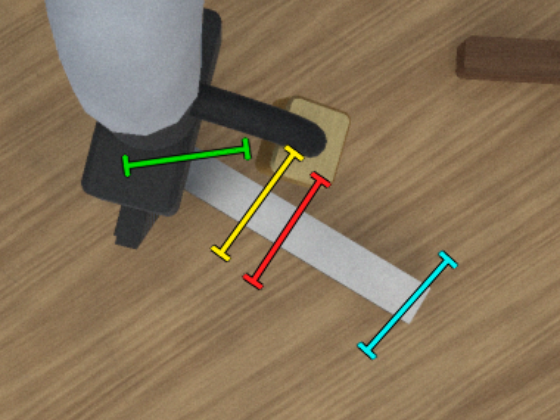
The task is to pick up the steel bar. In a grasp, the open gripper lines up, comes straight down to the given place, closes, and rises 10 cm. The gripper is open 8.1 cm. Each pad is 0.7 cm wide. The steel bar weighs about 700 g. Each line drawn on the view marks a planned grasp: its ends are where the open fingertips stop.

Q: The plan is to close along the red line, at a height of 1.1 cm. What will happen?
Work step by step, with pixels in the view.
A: Open fingertips: (252, 281) and (320, 179)
Way in: clear.
The fingers overlap it by 0.6 cm from their tips.
Width at the pads: 2.7 cm
Once gripped, the pads press on it head-on.
Weight: about 700 g
Center of mass: (292, 230), 0.4 cm horizontally from the middle of where it's gripped
The pads can hold that.
Answer: It's held firmly, and lifts cleanly.
